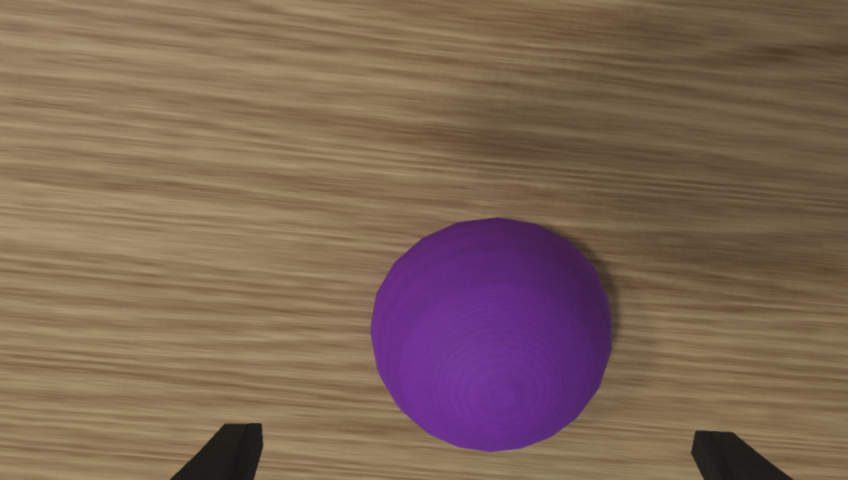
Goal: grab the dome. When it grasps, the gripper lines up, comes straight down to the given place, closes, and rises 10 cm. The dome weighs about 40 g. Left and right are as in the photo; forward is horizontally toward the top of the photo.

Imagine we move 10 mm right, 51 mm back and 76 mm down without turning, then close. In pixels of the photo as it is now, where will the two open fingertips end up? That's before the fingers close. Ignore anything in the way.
[373, 413] and [612, 417]

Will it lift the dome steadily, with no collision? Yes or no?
No
